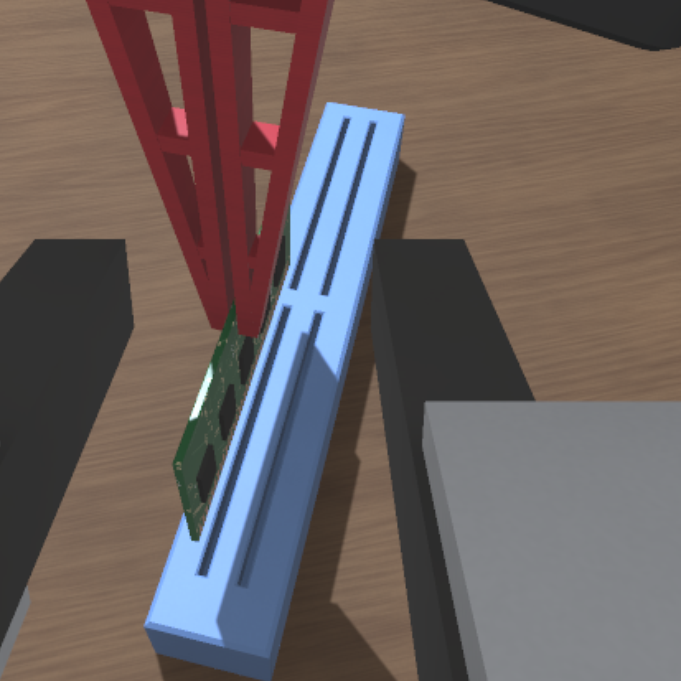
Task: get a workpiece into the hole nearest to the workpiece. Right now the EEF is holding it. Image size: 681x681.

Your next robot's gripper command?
It's lined up and straight, so guide it straight in.

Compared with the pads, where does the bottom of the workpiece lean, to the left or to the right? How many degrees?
0°
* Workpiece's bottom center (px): (246, 385)
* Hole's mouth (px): (249, 425)
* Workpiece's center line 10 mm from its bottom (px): (244, 361)
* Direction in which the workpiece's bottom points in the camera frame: [-0.02, 0.63, 0.78]
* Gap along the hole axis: 18.2 mm
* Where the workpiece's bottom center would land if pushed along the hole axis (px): (249, 424)
